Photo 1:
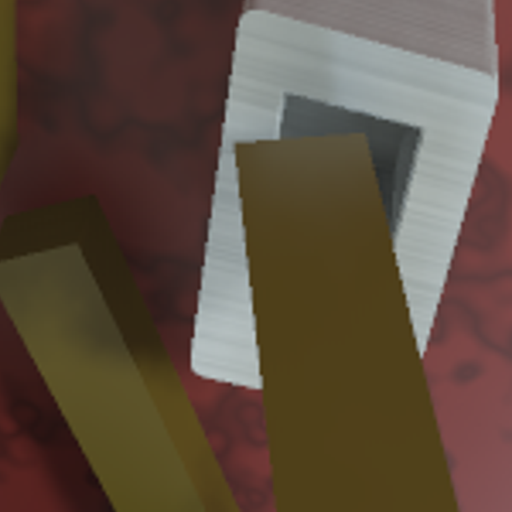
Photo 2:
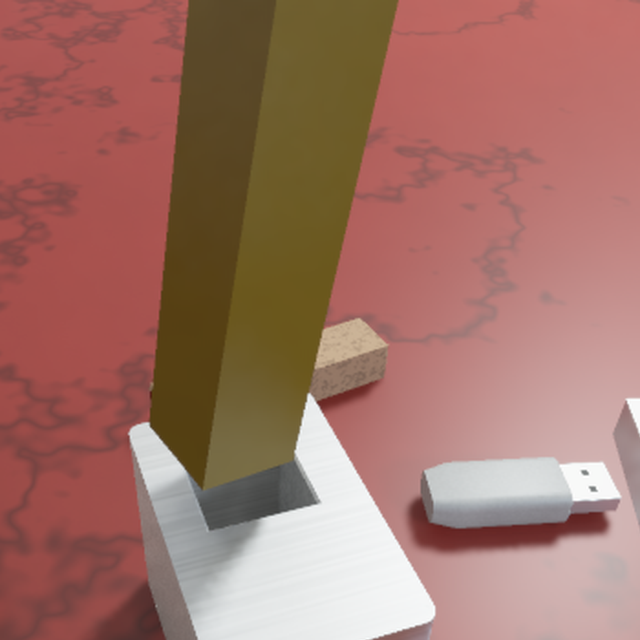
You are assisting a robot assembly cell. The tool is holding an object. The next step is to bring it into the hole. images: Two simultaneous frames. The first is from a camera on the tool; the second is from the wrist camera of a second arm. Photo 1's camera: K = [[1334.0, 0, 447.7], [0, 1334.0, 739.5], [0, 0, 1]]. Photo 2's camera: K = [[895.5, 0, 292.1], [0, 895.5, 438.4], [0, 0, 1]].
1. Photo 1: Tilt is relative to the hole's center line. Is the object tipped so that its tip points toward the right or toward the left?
Its tip points toward the left.
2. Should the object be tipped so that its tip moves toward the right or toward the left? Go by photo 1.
Its tip should move toward the right.
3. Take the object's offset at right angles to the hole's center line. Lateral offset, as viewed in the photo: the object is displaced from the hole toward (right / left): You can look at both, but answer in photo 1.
Left
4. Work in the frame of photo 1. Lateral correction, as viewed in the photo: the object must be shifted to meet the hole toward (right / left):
Right
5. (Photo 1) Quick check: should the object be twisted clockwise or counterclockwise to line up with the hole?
clockwise
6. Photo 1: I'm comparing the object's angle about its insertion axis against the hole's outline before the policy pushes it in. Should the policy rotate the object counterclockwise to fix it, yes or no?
No.
